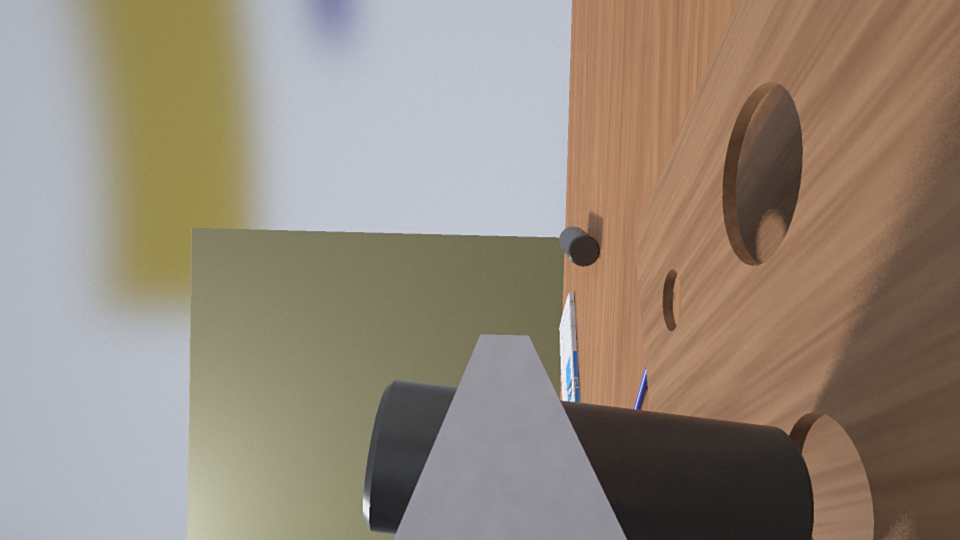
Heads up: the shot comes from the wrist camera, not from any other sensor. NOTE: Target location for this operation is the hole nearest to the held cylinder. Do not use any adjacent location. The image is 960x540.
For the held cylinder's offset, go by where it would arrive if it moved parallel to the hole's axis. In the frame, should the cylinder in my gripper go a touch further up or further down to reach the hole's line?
up

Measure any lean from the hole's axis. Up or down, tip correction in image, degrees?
Up 5°

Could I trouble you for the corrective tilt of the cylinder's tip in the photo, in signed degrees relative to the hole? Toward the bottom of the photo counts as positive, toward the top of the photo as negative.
-5°

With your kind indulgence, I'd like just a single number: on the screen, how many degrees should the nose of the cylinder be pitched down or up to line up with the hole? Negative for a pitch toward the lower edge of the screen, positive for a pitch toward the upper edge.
+5°

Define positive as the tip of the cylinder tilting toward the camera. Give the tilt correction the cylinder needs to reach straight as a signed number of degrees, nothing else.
2
